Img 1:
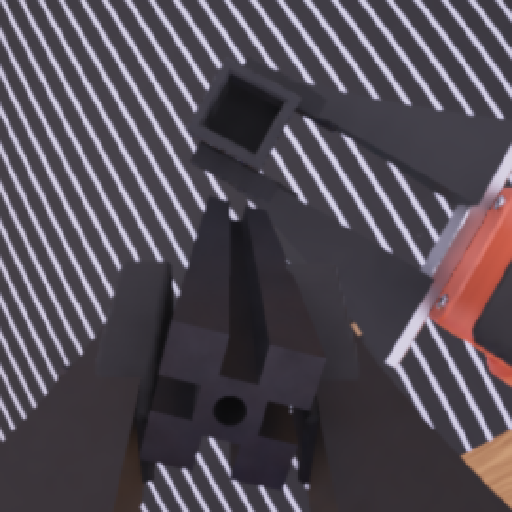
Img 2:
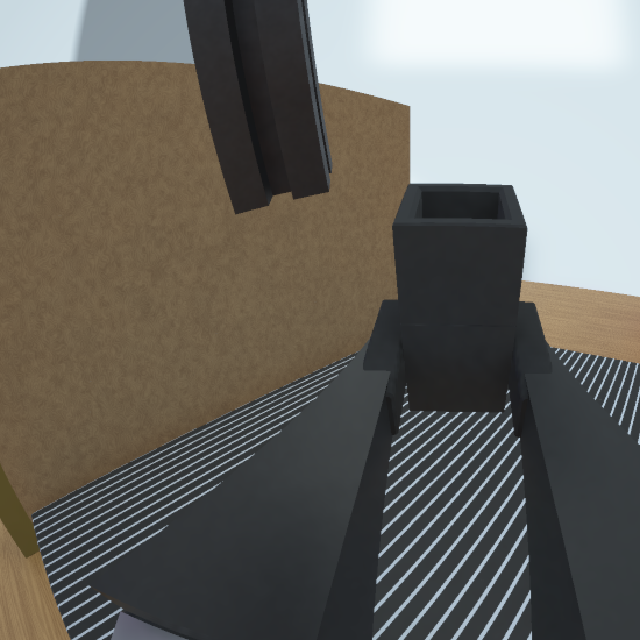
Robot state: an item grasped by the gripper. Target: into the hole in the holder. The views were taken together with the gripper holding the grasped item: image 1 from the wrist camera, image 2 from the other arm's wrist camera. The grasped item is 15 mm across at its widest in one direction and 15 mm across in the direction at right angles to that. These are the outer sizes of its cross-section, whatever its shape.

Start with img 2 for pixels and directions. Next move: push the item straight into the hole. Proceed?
No. Swing the item's rear end 3° to the right and 2° away from the viewer, pivoting on its tip. Twist it 14° clockwise, as seen from its rear end. Shift the item 3.0 cm to the right and 0.6 cm away from the viewer. Then push it straight in.

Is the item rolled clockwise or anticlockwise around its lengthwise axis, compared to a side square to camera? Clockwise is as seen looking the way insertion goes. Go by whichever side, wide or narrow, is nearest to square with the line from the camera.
Clockwise

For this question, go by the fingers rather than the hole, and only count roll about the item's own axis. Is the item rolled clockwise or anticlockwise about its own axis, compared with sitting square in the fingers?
Clockwise

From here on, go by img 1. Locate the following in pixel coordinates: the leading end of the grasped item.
(230, 231)

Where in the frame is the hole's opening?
(243, 113)

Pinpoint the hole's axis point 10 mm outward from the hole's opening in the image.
(243, 109)

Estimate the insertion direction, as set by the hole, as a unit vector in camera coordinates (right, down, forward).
[0.03, -0.25, 0.97]

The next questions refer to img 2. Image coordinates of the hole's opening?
(460, 200)

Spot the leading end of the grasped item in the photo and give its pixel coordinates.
(287, 186)

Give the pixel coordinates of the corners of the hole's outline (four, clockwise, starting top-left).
(421, 187), (499, 188), (506, 217), (413, 216)

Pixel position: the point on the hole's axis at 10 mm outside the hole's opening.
(461, 149)

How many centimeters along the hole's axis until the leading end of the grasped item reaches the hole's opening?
0.8 cm

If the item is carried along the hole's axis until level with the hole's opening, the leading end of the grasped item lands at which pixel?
(295, 229)

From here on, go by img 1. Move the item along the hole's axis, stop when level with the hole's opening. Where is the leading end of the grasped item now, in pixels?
(230, 228)

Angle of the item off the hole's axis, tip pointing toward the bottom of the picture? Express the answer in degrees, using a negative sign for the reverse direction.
-4
